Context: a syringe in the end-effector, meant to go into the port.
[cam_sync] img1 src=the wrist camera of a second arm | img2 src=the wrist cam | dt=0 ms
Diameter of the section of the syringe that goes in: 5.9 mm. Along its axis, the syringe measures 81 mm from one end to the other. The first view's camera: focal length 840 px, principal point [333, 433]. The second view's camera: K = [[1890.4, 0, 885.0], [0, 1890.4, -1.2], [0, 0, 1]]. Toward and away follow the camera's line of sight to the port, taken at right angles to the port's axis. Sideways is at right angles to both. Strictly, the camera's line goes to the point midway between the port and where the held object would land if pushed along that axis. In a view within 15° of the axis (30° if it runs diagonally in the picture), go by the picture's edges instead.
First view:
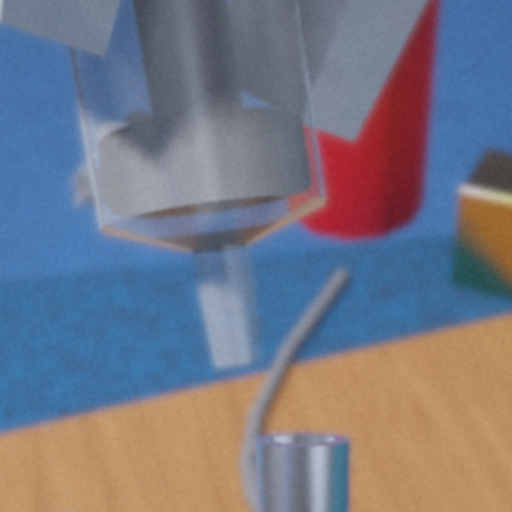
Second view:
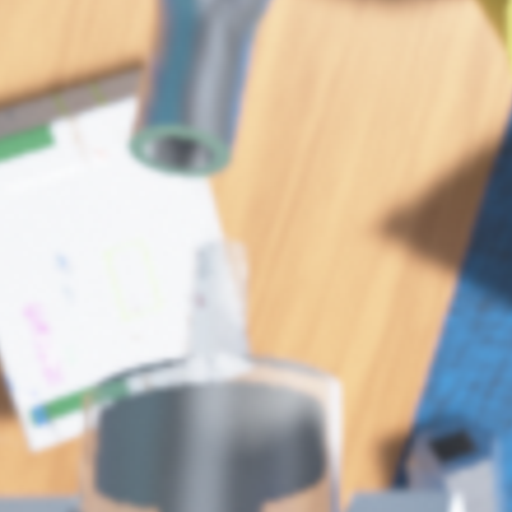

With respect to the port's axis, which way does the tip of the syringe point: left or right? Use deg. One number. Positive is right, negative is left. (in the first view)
8.6
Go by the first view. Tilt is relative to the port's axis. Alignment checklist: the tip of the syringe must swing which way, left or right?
left
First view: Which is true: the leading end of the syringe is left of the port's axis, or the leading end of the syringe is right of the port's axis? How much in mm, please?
6.6 mm left
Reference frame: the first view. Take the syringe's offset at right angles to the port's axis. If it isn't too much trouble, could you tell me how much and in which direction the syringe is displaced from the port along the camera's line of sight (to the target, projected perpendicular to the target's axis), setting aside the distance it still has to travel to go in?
1.8 mm away from the camera
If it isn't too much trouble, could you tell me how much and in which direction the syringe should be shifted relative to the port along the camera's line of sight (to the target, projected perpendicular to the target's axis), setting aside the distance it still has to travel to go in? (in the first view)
1.8 mm toward the camera
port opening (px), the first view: [302, 439]
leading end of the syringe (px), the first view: [238, 364]
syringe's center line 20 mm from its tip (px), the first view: [206, 165]
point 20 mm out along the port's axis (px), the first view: [303, 239]
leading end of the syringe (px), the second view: [219, 249]
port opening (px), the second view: [180, 152]
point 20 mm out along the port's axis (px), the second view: [141, 341]
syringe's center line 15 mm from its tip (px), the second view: [214, 397]
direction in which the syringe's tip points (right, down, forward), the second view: [-0.14, -0.87, 0.48]
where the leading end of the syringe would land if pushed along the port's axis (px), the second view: [231, 182]
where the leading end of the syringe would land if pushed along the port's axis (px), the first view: [239, 436]
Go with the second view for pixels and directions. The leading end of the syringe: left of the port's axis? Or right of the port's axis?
right
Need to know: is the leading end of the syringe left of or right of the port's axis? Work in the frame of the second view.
right
